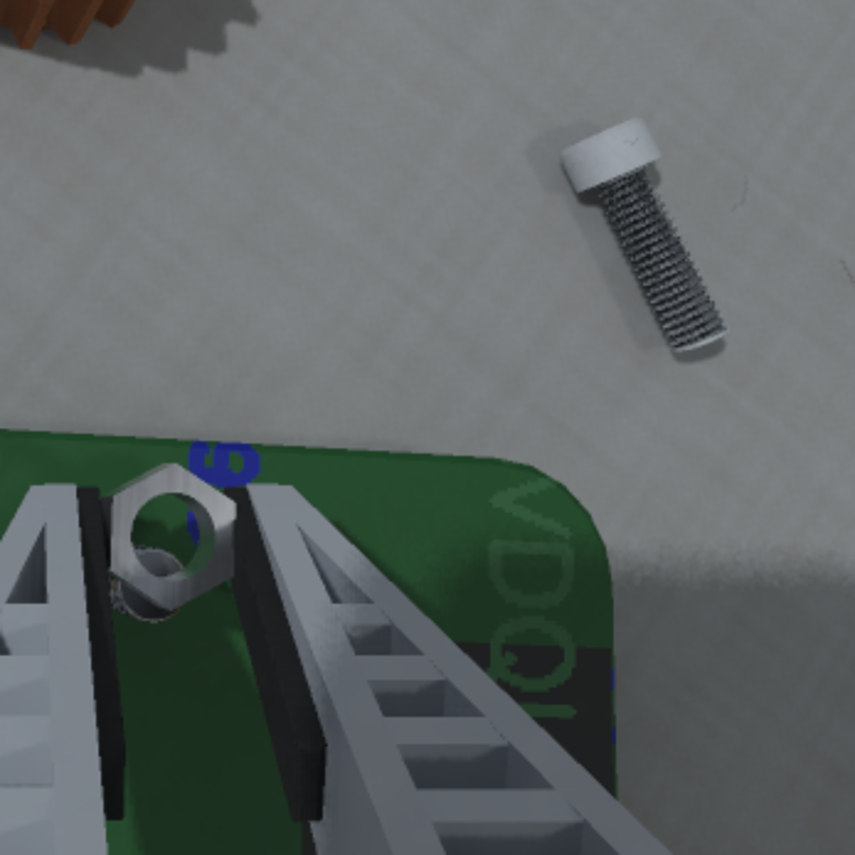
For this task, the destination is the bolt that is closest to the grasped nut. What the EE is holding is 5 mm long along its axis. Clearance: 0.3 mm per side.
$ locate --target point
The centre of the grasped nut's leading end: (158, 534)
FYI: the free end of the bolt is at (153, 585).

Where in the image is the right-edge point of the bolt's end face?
(188, 585)
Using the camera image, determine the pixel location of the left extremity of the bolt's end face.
(118, 585)
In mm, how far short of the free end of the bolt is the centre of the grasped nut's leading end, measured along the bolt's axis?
Hard to tell from nearly end-on: roughly 0 to 6 mm. A look from the side would help.
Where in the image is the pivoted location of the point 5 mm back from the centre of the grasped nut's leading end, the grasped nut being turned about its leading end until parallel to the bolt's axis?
(172, 536)
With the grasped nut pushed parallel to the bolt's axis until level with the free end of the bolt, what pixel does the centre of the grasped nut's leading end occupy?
(149, 533)
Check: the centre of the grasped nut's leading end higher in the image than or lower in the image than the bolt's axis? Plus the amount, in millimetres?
4 mm higher
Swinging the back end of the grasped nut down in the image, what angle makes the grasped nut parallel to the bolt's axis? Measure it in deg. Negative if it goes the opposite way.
0
